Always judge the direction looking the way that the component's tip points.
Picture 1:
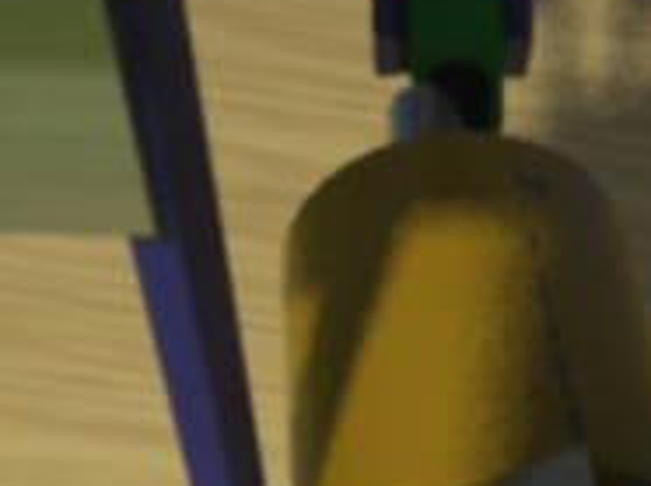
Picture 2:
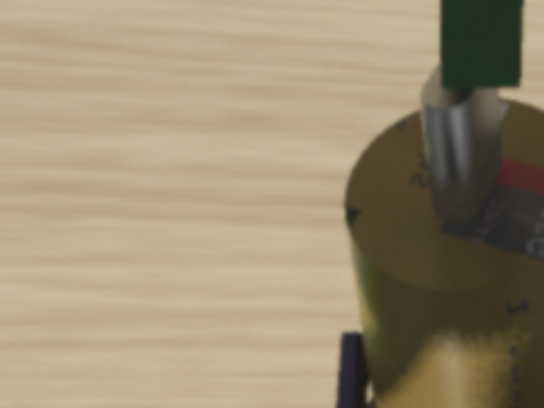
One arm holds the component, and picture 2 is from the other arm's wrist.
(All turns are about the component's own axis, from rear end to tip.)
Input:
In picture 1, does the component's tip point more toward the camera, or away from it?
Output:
Away
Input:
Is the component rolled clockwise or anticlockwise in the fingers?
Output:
Anticlockwise
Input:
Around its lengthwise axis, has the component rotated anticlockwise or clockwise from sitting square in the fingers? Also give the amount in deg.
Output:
25° anticlockwise
